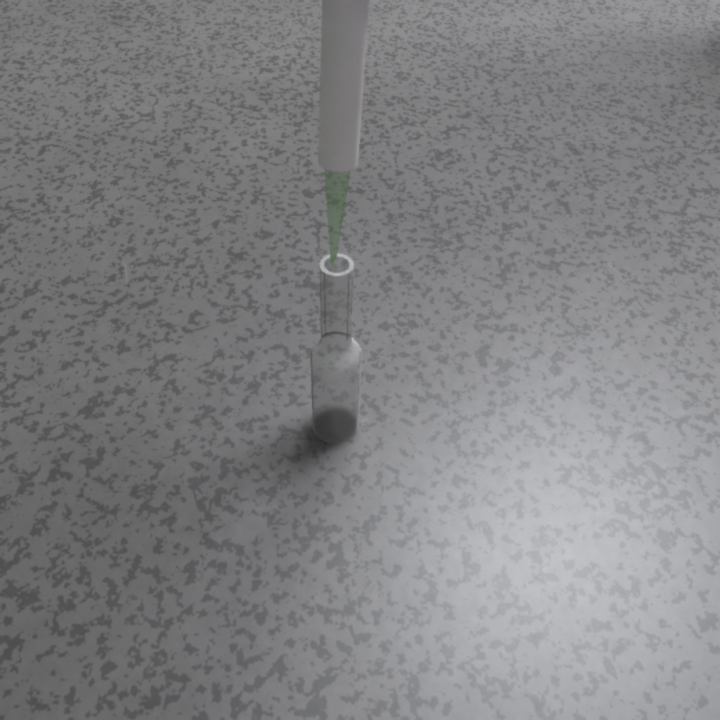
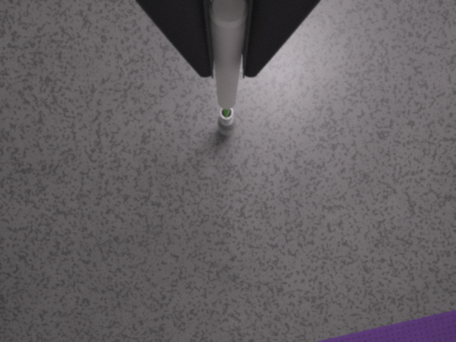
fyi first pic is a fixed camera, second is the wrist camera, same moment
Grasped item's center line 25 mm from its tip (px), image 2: (226, 105)
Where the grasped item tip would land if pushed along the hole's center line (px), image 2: (226, 118)
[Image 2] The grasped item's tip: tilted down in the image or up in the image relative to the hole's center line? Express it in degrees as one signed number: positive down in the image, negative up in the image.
6
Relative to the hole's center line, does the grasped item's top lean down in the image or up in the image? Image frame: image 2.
Up
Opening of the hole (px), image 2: (226, 112)
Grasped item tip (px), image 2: (226, 117)
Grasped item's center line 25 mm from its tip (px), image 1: (336, 191)
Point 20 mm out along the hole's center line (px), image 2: (226, 106)
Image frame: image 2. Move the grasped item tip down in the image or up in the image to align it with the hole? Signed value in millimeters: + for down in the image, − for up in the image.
-4.6
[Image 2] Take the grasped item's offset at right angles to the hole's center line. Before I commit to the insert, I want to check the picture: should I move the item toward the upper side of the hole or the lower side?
Move it toward the upper side in the picture.
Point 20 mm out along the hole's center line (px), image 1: (337, 211)
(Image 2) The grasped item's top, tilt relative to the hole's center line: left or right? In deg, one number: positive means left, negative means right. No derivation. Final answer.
-1
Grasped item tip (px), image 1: (332, 265)
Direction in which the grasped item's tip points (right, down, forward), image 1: [-0.07, 0.74, 0.67]
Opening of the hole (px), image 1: (336, 264)
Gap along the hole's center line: 3.4 mm
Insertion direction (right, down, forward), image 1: [-0.03, 0.67, 0.74]
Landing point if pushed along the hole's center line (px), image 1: (332, 273)
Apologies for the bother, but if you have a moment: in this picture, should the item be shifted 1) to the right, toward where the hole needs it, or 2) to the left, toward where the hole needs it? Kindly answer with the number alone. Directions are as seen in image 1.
1
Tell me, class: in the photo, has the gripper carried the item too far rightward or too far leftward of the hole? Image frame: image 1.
It has carried it too far leftward.
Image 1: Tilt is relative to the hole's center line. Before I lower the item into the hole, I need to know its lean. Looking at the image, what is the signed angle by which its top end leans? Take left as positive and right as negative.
-2°
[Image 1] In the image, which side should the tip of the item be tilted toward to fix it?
Right
